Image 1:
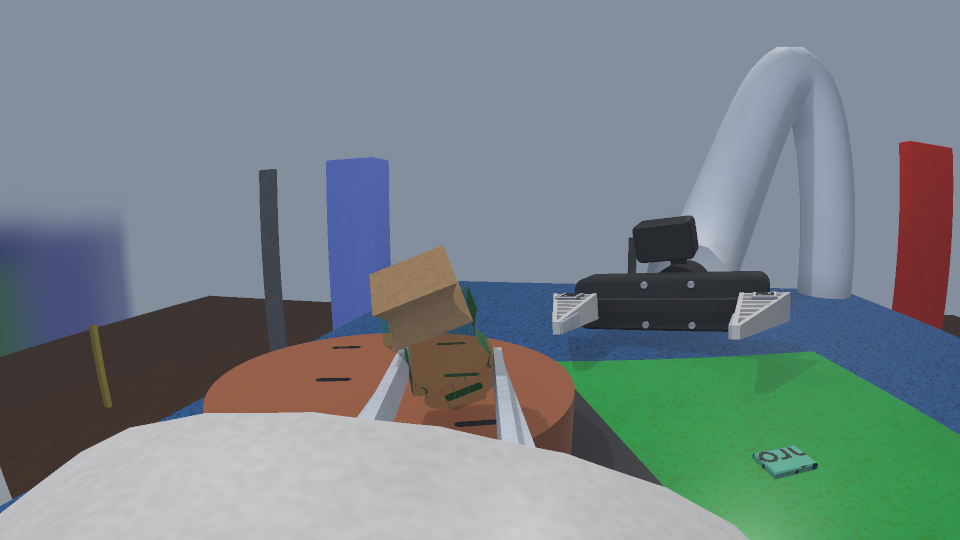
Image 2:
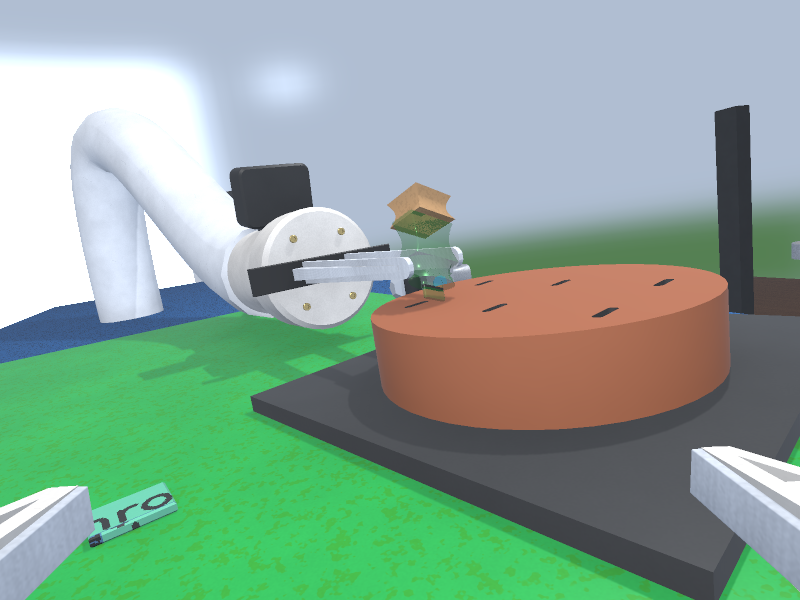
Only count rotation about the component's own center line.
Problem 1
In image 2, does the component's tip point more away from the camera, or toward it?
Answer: toward

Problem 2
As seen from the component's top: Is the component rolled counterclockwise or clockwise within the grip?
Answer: counterclockwise

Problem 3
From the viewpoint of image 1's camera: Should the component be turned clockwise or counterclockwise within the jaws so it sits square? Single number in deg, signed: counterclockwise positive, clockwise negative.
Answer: -13

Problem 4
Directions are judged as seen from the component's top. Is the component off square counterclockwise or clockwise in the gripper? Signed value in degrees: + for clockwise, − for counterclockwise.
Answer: -13
